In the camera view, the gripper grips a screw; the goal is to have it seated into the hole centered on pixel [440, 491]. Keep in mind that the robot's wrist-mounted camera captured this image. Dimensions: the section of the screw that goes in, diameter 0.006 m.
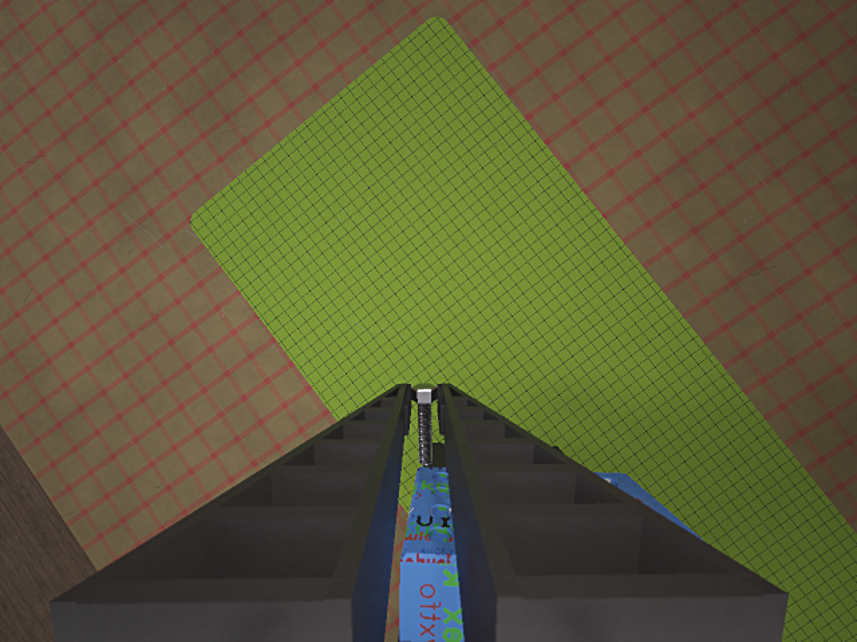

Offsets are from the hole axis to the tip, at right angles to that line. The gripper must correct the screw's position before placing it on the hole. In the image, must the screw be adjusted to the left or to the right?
To the right

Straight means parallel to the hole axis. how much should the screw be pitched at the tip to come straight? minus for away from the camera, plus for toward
+6.0°

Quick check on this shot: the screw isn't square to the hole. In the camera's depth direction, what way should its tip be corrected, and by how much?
Toward the camera, 6.0°

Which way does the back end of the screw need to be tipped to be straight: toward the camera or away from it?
The back end needs to be tipped away from the camera.

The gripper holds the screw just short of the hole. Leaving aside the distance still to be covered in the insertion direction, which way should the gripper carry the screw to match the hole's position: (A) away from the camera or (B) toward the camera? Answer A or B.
B

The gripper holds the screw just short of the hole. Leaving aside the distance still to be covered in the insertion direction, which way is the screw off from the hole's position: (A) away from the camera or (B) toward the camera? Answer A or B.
A

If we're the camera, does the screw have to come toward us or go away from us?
toward us
